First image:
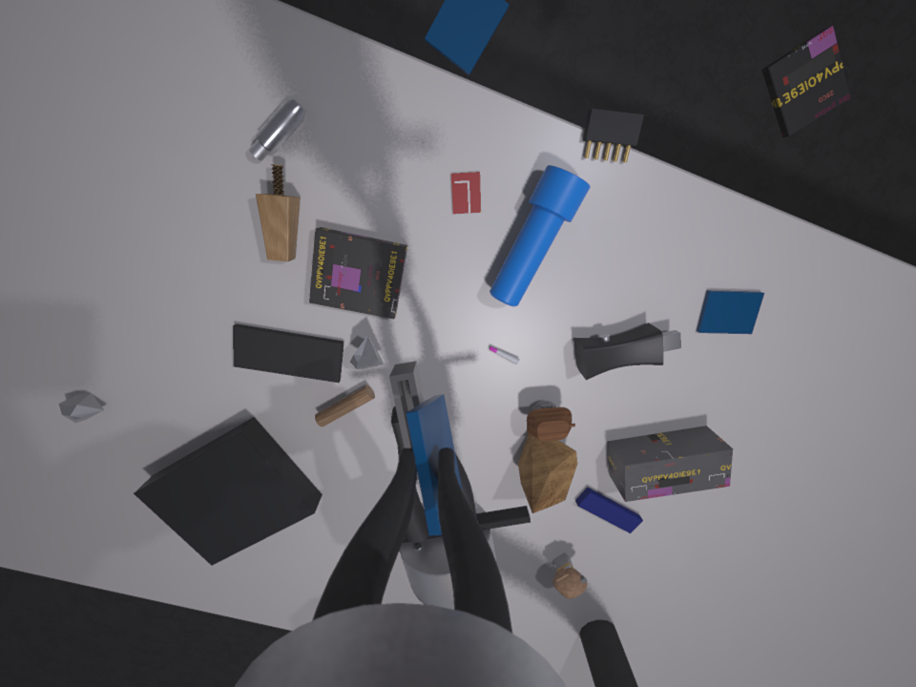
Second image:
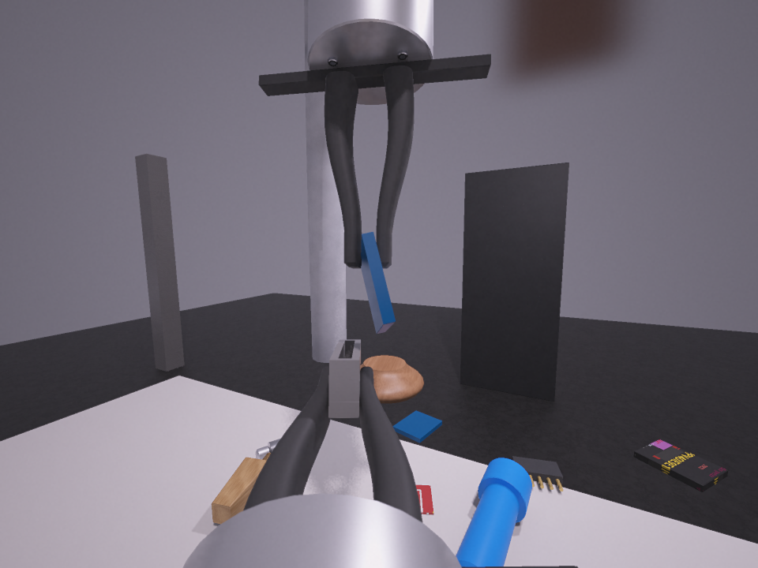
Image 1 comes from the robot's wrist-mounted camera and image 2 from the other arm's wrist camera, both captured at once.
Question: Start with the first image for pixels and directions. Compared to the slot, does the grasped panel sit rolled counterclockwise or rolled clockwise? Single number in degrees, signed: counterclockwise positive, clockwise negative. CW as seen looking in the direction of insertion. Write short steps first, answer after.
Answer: Across its leading end, its midline runs from (439, 394) to (458, 494)
Matched to the slot, that would run from (441, 394) to (456, 494)
So it's rolled about 2° counterclockwise
=> 2
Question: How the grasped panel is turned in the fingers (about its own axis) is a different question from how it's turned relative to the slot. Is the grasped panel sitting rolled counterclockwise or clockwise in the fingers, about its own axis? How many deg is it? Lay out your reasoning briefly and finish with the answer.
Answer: Across its leading end, its midline runs from (439, 394) to (458, 494)
Square in the fingers, that would run from (448, 394) to (448, 494)
So it's rolled about 11° counterclockwise
=> 11° counterclockwise
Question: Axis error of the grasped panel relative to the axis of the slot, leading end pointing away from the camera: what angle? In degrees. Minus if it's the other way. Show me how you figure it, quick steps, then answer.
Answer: Leading end at (448, 444)
30 mm back along its center line: (430, 465)
If it were straight, that would be at (449, 476)
The difference has a component of 8.0 px towards the camera
At about 2.14 px/mm, that's 8.0 / 2.14 = 3.7 mm
Its back end leans asin(3.7 / 30) = 7° that way, so its leading end points away from the camera
=> 7
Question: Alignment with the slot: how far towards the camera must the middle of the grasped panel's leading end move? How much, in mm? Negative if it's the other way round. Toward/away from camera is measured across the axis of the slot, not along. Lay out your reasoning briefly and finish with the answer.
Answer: The first image: leading end at (448, 444), slot at (412, 426)
The second image: leading end at (384, 328), slot at (347, 348)
Let g be the gap along the axis, d the offset away from the first image's camera, and s the offset to the right in the first image
s ≈ 19.4 mm
In the first image it looks 5.2 mm out along the axis: 0.41 g + 0.91 d - 0.1 s = 5.2
In the second image it looks 9.0 mm out along the axis: 0.99 g - 0.16 d - 0.05 s = 9.0
Solving: g = 10.6 mm, d = 3.1 mm
=> 3.1
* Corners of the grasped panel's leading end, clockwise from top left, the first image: (434, 395), (444, 394), (463, 493), (453, 494)
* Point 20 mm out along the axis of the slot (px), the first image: (408, 444)
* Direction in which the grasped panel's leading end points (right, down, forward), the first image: [0.25, -0.05, 0.97]
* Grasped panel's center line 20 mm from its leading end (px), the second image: (375, 289)
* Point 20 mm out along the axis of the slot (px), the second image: (348, 308)
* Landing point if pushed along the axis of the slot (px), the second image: (384, 351)
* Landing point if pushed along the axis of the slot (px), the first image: (448, 435)
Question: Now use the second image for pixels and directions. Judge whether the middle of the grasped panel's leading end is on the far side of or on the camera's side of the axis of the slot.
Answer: Camera's side
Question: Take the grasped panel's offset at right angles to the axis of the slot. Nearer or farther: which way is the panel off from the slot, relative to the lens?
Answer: Nearer
